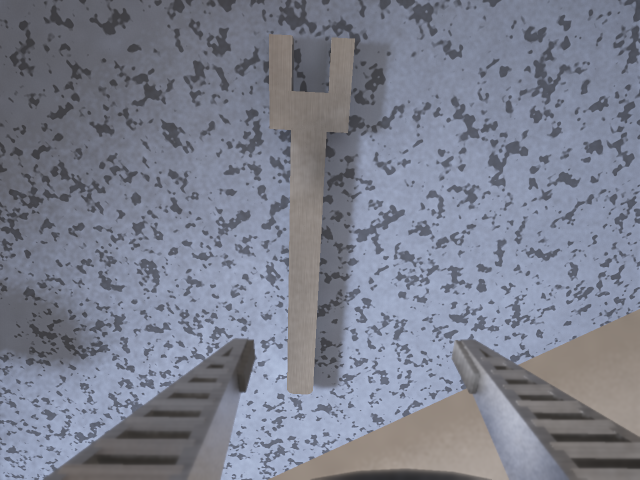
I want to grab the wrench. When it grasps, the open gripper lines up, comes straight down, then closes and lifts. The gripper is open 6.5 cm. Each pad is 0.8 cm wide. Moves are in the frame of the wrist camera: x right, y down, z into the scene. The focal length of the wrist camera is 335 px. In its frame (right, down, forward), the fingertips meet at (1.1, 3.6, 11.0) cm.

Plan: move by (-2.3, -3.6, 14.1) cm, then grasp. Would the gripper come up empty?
Yes
